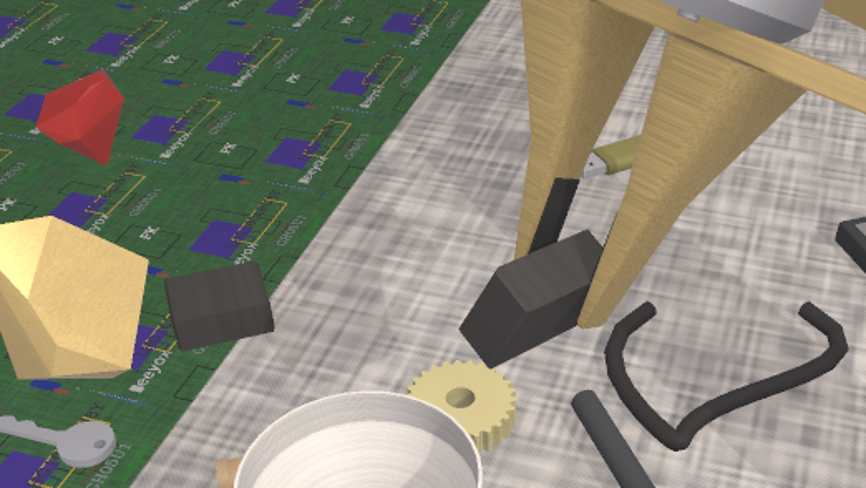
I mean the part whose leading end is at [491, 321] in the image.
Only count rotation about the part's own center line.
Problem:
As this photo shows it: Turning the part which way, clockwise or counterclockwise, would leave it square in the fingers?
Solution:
counterclockwise
